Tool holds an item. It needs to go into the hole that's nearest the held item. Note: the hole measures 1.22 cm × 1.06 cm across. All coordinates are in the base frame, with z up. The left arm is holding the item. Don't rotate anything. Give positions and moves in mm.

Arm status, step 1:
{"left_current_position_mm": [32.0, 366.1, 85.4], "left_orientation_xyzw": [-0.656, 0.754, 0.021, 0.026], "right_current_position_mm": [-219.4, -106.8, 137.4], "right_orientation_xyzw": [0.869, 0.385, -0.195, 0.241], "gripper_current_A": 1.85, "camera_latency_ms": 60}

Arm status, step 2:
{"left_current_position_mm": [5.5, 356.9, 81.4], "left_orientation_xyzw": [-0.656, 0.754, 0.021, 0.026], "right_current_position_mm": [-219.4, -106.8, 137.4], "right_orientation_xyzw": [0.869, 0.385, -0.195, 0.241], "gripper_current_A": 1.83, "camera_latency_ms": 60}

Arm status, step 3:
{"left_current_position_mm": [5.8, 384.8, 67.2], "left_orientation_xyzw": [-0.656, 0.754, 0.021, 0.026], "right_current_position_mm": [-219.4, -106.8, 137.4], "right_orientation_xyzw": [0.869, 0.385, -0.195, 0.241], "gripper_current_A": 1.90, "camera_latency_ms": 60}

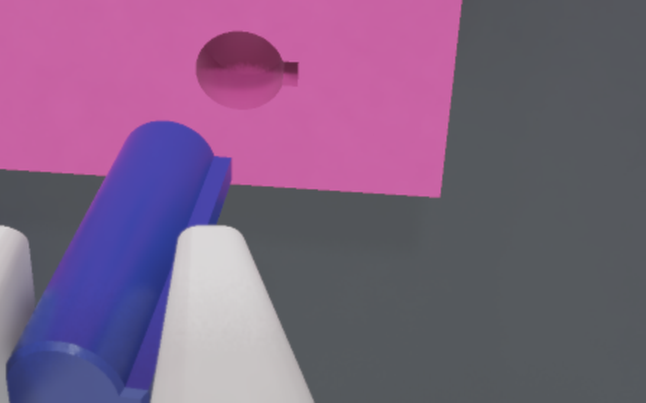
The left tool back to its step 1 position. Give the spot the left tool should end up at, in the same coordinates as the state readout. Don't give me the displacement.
[32.0, 366.1, 85.4]
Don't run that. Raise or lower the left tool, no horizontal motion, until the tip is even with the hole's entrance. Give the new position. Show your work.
Now at [5.8, 384.8, 67.2]
Move by [0.0, 0.0, -19.2]
x: 5.8 + 0.0 = 5.8
y: 384.8 + 0.0 = 384.8
z: 67.2 - 19.2 = 48.0
Answer: [5.8, 384.8, 48.0]
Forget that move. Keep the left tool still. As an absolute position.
[5.8, 384.8, 67.2]
